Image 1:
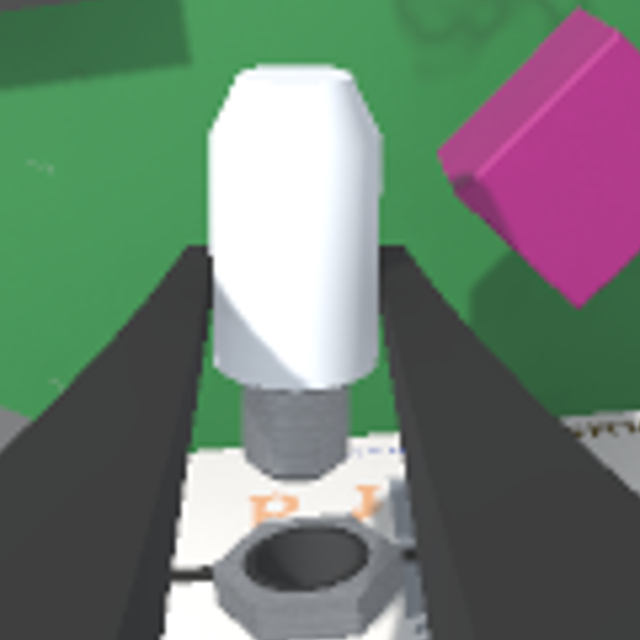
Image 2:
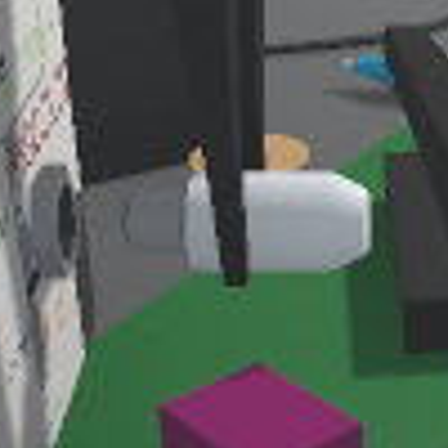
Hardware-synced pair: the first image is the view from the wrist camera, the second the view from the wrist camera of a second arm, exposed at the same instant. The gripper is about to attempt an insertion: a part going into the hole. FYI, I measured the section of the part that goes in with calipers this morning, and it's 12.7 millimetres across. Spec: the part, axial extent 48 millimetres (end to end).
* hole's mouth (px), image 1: x=306, y=557
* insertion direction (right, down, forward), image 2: [-0.99, 0.05, 0.11]
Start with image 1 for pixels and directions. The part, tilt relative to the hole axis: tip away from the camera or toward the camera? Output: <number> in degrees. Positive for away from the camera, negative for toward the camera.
1
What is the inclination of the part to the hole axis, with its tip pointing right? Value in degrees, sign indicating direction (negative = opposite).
-6
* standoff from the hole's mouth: 12.4 mm
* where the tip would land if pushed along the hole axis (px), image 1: x=306, y=557
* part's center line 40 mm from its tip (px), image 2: x=327, y=221
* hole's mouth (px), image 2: x=66, y=221
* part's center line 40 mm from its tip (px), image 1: x=295, y=142
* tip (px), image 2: x=127, y=220
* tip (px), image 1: x=295, y=465
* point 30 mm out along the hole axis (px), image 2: x=215, y=218
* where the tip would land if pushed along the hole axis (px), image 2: x=66, y=221
